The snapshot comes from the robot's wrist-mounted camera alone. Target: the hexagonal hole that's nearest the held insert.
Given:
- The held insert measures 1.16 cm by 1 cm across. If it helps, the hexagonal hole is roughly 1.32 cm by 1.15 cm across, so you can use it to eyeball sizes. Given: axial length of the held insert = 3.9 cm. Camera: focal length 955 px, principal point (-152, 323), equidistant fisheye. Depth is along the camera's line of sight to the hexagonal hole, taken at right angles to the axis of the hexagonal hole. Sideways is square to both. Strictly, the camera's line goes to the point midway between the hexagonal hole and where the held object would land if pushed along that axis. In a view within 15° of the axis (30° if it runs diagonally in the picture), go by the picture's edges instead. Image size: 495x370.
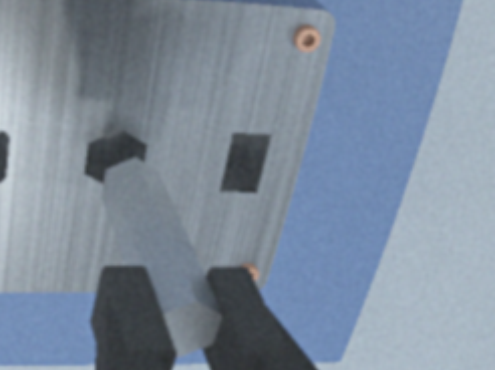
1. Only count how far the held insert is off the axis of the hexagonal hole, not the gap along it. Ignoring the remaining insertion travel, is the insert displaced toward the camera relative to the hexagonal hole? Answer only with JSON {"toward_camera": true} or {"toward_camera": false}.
{"toward_camera": false}

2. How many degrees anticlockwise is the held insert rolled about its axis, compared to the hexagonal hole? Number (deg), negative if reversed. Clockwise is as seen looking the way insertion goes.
-2

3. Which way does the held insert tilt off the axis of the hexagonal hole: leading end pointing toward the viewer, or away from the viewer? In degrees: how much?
toward, 1 degree

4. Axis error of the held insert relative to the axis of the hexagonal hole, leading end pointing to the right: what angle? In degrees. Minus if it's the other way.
-1

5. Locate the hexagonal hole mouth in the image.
(115, 159)

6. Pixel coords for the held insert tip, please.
(130, 183)

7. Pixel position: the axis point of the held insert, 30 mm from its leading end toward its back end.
(172, 291)

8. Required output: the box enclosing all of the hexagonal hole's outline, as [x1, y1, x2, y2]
[84, 130, 147, 187]

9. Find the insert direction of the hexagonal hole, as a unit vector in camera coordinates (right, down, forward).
[0.03, -0.66, 0.75]

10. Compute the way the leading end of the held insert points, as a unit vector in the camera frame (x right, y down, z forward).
[0.00, -0.67, 0.74]

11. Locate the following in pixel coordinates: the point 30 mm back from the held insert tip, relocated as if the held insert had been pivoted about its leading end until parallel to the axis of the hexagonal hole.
(168, 288)

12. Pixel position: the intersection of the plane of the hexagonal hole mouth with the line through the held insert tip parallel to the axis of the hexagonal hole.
(122, 164)
